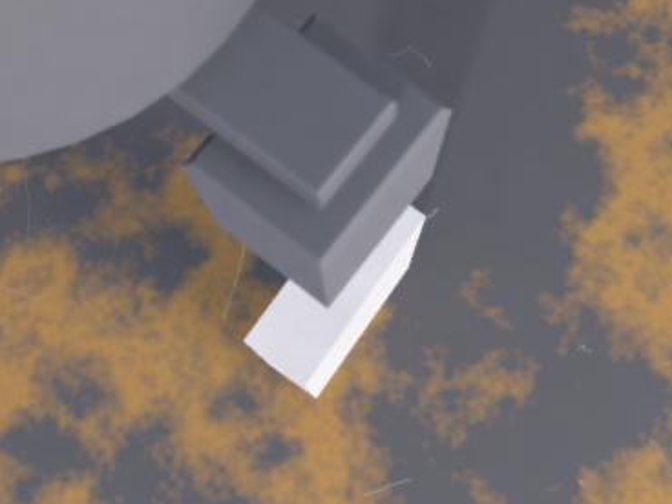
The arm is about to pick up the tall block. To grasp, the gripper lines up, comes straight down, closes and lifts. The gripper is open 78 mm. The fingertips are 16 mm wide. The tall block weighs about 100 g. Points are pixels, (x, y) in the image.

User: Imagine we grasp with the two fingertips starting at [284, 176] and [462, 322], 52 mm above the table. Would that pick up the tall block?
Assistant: Yes.
